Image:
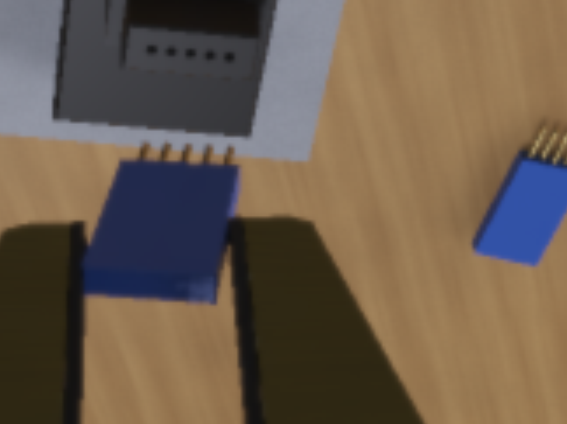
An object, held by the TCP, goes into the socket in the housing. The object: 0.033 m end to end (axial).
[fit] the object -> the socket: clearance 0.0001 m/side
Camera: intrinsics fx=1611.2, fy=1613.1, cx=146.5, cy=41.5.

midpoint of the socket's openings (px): (190, 53)
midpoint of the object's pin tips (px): (188, 147)
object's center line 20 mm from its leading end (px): (165, 226)
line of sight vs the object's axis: 26°
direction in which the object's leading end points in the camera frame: [0.15, -0.37, 0.92]
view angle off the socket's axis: 35°
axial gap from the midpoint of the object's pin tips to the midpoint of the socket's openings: 19.8 mm
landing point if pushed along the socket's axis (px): (183, 53)
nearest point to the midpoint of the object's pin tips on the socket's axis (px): (195, 147)
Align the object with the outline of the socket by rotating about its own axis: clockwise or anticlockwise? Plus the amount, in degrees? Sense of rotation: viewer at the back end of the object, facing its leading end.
clockwise, 8°
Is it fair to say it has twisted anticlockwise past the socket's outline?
Yes
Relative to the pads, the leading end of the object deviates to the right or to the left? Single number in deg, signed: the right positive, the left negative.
+9
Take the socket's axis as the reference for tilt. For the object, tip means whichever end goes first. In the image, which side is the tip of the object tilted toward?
Right
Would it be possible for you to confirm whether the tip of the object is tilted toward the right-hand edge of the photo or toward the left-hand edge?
It is tilted toward the right-hand edge.
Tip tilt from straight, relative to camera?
13° away from the camera.
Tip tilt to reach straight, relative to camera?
13° toward the camera.
